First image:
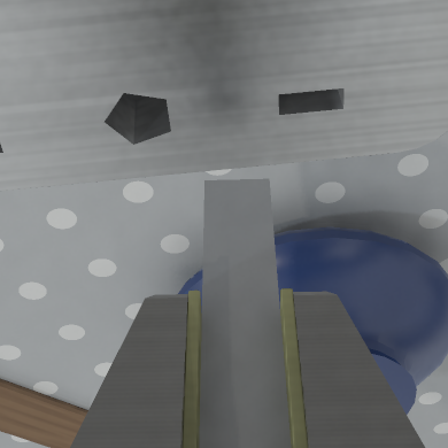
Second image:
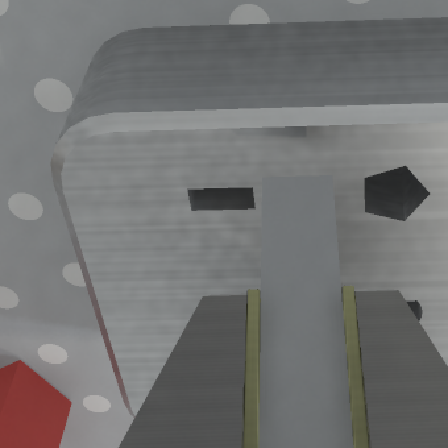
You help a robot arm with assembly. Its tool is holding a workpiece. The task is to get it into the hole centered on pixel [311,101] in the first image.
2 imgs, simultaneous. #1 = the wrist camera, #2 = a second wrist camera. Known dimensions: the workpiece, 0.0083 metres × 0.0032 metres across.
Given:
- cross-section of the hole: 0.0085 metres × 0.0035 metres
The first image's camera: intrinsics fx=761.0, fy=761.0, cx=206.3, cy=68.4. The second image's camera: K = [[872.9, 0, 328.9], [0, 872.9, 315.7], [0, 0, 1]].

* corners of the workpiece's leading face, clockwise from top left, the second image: [266, 177], [327, 176], [327, 190], [267, 192]
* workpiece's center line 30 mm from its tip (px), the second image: [303, 377]
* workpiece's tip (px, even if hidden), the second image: [297, 184]
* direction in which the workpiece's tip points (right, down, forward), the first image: [0.01, -0.57, 0.82]
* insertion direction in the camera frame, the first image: [-0.05, -0.60, 0.80]
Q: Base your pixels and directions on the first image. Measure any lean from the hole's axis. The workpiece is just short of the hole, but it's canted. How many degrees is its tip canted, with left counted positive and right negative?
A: -3°
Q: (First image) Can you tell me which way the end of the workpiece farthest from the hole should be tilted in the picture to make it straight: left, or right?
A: Right
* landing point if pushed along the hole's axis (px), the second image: [299, 151]
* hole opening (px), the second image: [221, 199]
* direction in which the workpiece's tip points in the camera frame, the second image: [-0.05, -0.72, 0.69]
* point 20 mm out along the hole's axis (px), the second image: [204, 304]
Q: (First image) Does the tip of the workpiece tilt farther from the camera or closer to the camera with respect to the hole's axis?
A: farther
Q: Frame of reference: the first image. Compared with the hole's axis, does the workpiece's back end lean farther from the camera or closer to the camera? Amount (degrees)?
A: closer, 2 degrees
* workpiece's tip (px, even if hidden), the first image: [237, 185]
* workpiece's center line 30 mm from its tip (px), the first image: [243, 402]
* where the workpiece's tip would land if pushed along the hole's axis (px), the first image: [233, 149]
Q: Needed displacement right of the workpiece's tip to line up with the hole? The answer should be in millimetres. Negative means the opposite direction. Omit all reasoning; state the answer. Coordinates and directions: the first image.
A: +11
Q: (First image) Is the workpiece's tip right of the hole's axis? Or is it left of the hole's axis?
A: left
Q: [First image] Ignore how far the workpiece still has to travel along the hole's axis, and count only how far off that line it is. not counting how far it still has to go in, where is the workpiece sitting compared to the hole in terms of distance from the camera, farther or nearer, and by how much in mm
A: farther, 6 mm
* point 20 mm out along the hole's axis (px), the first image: [340, 216]
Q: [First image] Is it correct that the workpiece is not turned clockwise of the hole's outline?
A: No
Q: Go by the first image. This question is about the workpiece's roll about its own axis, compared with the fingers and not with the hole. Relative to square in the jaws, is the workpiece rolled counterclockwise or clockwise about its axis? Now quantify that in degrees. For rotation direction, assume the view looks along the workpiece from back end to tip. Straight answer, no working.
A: 0 degrees
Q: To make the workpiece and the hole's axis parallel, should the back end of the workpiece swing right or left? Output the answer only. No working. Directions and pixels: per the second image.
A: left
